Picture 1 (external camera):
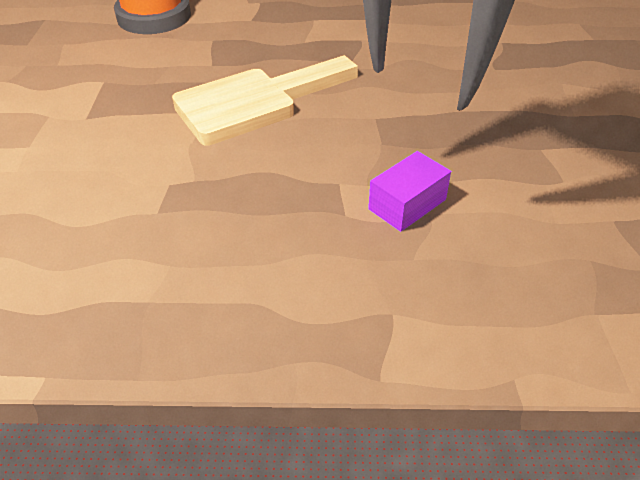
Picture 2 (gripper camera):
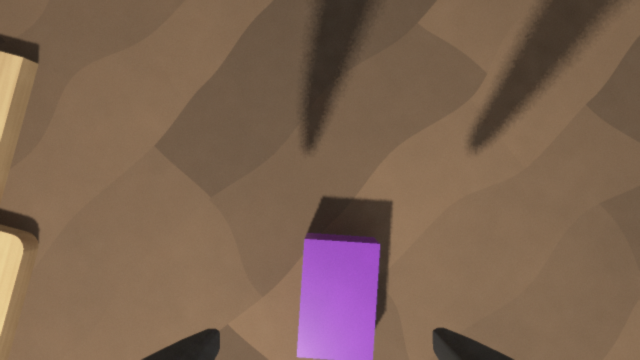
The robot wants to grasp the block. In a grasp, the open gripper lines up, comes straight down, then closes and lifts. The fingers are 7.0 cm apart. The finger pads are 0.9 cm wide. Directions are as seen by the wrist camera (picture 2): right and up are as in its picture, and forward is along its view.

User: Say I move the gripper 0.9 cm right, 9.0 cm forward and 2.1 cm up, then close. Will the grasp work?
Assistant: Yes

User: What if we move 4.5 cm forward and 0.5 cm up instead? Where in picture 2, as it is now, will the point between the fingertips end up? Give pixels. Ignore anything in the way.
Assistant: [324, 293]

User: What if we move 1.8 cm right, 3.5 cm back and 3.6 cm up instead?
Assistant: [397, 243]
